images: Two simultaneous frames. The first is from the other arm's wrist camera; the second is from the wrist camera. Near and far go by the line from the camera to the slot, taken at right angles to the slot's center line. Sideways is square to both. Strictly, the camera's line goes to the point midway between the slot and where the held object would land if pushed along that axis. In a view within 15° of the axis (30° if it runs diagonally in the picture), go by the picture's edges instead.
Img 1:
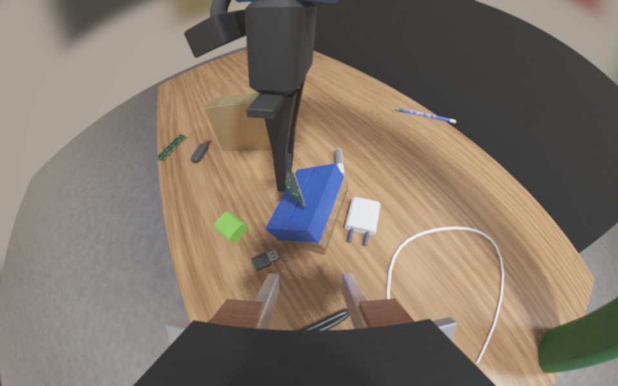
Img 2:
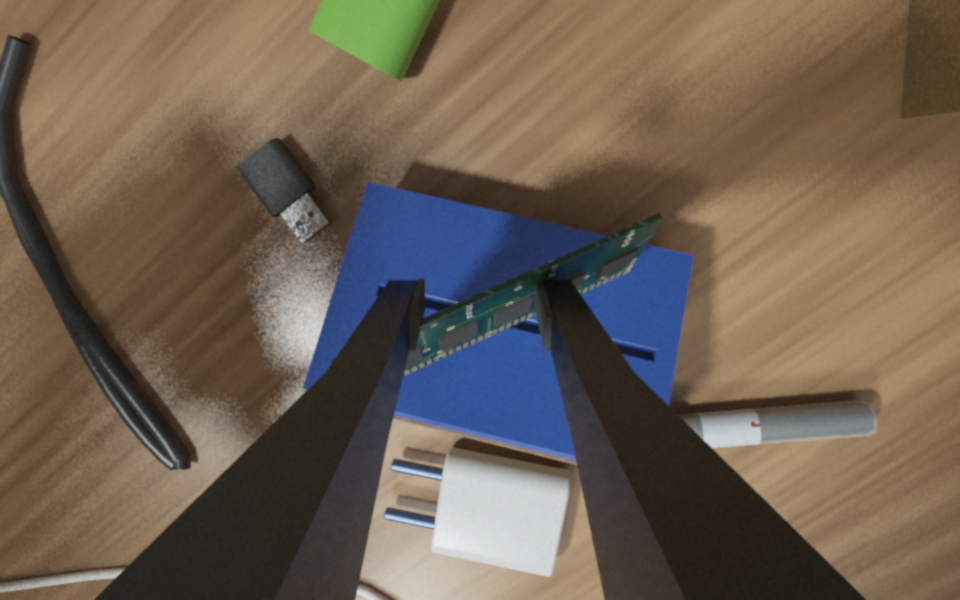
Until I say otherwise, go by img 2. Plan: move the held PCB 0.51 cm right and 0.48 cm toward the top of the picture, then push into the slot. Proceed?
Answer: No. Swing the held PCB's rear end 5° toward the bottom of the picture, pivoting on its leading end. Twist it 39° clockwise, as seen from its rear end. Then make that move, and slide it straight in.
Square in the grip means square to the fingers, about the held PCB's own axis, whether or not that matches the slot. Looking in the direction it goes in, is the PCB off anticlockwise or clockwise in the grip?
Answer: anticlockwise
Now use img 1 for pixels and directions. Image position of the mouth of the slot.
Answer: x=302, y=192
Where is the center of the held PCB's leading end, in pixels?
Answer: x=299, y=187
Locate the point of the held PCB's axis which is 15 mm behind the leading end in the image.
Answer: x=290, y=178
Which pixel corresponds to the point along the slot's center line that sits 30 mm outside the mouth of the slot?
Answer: x=288, y=175
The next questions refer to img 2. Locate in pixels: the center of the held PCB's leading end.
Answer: x=497, y=329
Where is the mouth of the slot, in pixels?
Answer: x=514, y=322
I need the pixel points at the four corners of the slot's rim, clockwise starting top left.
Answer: x=380, y=284, x=655, y=349, x=653, y=360, x=377, y=295
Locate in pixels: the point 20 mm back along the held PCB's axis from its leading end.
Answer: x=501, y=303
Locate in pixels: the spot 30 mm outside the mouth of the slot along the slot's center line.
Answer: x=521, y=293
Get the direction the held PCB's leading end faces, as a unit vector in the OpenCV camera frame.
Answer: [-0.01, 0.34, 0.94]
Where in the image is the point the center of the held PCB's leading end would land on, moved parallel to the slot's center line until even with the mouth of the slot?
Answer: x=496, y=339
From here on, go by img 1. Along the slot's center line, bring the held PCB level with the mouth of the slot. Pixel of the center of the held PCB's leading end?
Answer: x=304, y=195
